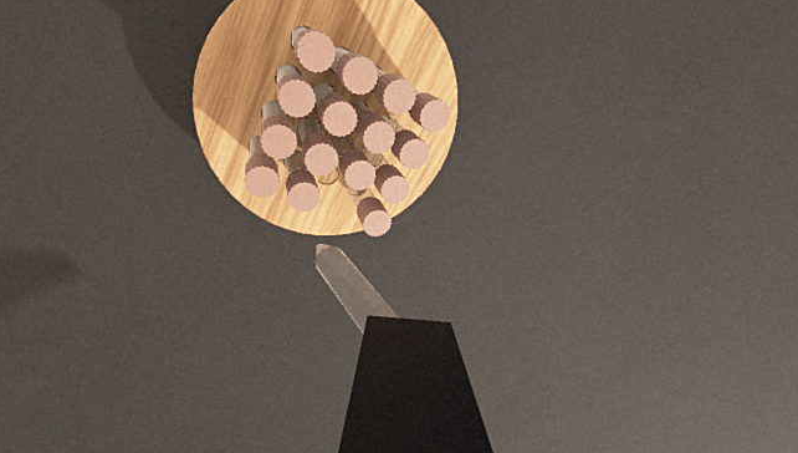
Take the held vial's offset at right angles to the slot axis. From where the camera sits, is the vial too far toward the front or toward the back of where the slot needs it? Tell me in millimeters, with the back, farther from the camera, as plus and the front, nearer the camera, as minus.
-2.4 mm
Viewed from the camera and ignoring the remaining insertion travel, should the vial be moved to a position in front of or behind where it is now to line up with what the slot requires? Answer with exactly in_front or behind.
behind
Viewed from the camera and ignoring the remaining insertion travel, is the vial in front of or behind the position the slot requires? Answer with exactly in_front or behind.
in_front
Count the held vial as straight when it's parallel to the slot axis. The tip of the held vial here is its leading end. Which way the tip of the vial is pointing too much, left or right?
It points too much to the left.
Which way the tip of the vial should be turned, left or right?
It should be turned to the right.
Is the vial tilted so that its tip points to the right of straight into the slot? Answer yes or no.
no
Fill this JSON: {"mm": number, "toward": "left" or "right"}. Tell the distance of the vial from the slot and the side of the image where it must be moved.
{"mm": 10.8, "toward": "right"}
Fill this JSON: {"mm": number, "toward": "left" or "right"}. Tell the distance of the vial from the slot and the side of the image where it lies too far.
{"mm": 10.8, "toward": "left"}
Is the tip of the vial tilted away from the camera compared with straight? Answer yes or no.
no
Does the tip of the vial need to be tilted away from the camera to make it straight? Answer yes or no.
yes
